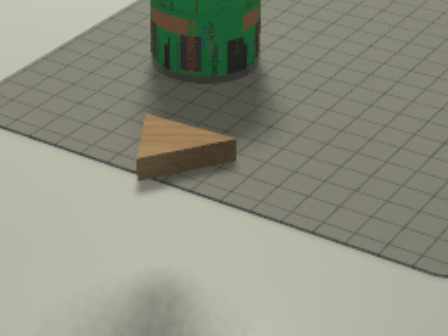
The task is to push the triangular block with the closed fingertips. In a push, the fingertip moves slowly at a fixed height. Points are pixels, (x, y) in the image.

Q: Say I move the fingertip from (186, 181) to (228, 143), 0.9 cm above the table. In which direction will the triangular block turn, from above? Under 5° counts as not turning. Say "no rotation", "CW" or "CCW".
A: CCW
